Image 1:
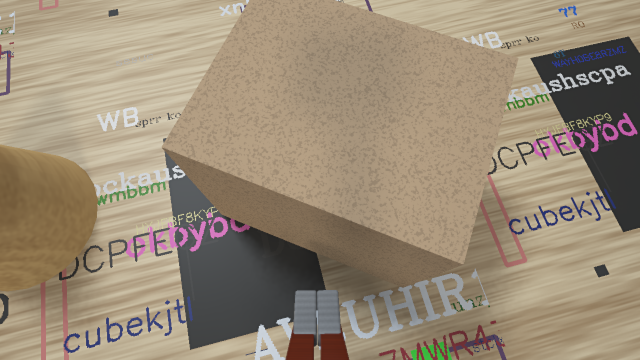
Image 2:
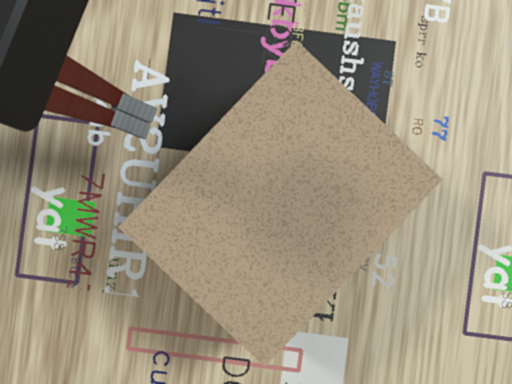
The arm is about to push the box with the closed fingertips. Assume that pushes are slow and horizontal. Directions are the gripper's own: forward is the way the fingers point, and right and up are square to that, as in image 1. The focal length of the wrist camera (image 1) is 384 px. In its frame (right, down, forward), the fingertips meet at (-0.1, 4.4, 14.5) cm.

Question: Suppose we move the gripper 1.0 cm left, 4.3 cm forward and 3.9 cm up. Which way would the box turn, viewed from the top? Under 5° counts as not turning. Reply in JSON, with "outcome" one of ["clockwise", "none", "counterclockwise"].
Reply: {"outcome": "clockwise"}
